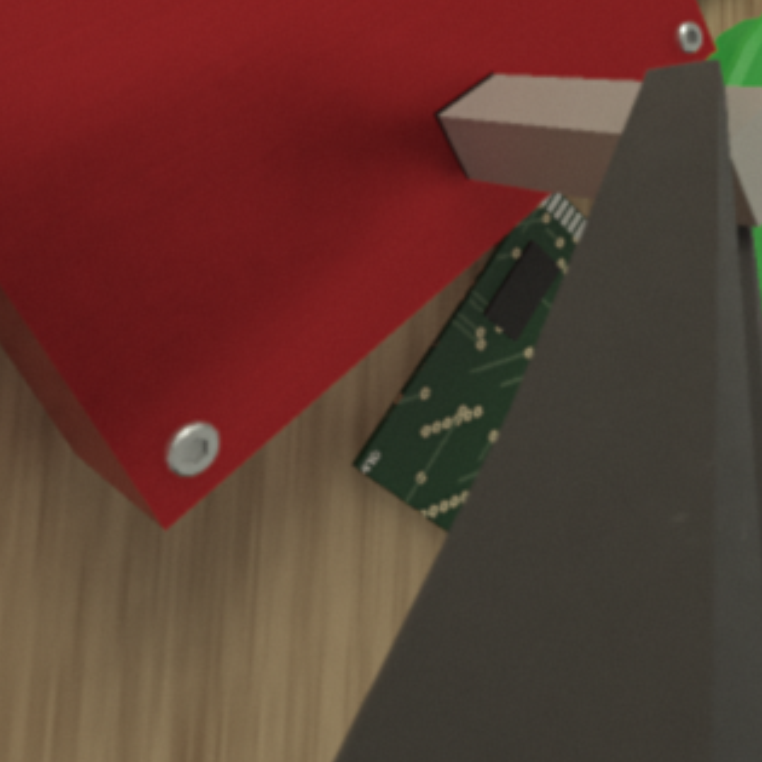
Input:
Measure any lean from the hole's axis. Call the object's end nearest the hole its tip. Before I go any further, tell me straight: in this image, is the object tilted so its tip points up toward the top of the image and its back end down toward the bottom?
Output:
Yes
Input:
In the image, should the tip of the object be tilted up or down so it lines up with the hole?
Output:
down
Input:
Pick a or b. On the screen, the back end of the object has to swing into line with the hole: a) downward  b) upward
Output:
b
